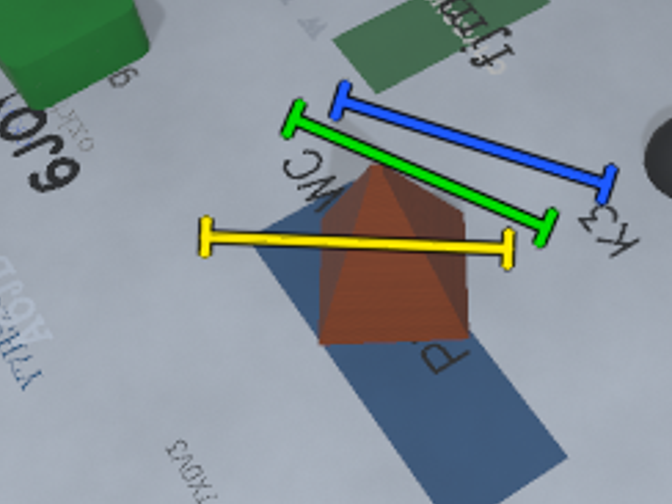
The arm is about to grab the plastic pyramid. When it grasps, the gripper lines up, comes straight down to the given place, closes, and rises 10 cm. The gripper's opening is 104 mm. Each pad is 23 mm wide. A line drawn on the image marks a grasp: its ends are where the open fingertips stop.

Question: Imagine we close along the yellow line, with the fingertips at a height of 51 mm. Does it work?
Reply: Yes
